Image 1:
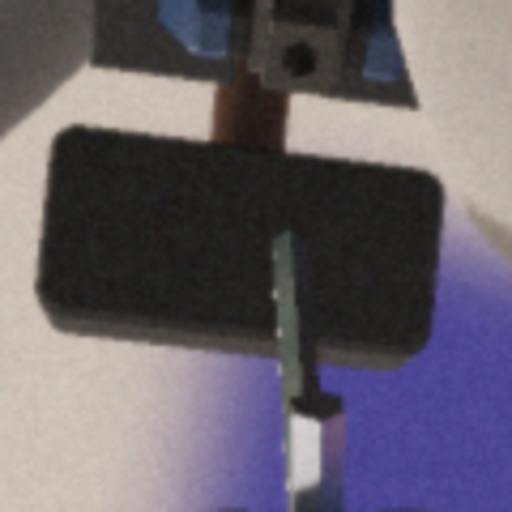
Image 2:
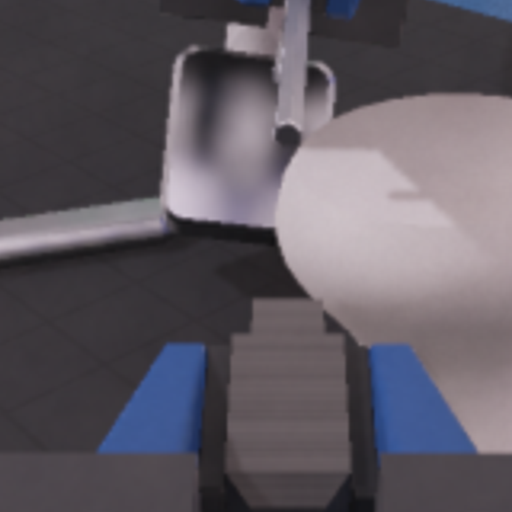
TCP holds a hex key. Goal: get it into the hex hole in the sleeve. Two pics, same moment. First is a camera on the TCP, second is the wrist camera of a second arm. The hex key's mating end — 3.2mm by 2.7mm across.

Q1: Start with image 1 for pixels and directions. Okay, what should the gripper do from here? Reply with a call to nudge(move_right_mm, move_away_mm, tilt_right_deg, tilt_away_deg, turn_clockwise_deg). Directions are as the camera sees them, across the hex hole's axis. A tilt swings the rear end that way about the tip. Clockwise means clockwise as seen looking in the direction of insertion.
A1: nudge(0.7, -5.3, -2, 2, 9)
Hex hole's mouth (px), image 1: (299, 59)
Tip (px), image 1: (290, 246)
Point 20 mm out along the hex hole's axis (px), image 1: (299, 162)
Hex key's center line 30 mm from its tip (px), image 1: (305, 458)
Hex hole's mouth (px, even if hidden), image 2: (287, 328)
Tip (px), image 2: (287, 134)
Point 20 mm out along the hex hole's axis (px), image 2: (287, 203)
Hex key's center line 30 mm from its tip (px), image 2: (296, 18)
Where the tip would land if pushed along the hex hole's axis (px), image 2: (287, 280)
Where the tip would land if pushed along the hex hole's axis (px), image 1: (291, 112)
